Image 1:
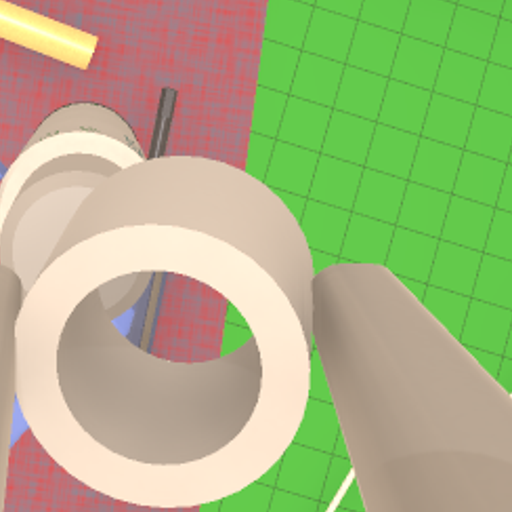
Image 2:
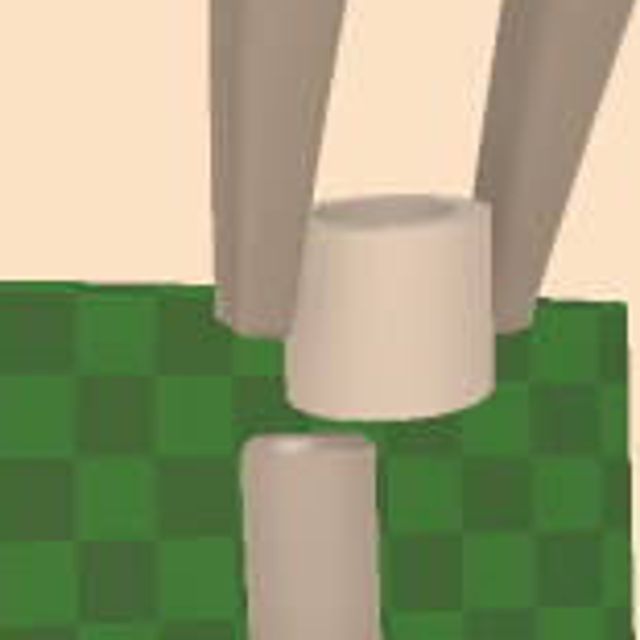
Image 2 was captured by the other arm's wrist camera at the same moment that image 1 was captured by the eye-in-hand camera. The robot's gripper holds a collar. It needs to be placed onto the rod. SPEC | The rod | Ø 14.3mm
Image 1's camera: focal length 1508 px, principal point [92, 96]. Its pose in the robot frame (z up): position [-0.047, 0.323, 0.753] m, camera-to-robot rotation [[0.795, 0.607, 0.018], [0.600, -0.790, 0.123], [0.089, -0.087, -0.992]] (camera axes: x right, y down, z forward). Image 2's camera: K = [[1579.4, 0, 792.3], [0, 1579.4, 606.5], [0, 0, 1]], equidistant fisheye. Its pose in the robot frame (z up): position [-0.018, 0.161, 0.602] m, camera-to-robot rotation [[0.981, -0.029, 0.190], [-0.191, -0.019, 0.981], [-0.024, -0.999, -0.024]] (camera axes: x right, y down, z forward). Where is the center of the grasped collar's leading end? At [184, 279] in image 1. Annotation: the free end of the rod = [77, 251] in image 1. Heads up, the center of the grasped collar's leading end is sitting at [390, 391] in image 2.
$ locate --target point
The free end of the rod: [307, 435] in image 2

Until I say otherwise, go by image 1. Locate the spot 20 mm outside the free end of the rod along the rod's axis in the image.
[74, 285]
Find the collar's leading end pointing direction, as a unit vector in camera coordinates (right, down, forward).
[0.16, -0.22, 0.96]
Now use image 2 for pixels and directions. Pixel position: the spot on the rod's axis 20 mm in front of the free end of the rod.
[305, 245]
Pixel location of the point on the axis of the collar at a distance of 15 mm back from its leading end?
[385, 255]
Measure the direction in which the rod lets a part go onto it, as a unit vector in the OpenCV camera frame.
[0.00, 0.99, 0.17]
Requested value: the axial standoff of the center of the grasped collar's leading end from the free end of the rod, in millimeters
4.2 mm
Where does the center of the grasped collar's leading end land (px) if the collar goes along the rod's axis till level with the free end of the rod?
[390, 430]
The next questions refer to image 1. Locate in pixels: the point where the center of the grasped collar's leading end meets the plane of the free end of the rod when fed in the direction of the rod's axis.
[181, 272]
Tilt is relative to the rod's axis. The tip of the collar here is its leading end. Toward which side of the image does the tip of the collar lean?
Right
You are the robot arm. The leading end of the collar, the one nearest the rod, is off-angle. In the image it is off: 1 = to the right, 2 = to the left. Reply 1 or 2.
1
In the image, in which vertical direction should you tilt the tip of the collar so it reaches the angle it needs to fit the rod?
Down
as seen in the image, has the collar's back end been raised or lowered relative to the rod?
it's been lowered.
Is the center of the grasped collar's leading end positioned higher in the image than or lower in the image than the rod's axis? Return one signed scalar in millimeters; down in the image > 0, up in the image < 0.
1.9
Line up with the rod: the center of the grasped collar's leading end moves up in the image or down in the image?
up
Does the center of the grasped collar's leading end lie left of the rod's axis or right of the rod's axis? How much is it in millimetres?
right, 9.4 mm
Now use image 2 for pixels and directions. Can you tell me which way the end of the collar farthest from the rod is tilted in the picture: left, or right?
Left
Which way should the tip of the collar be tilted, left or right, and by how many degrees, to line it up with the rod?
Left, 2 degrees
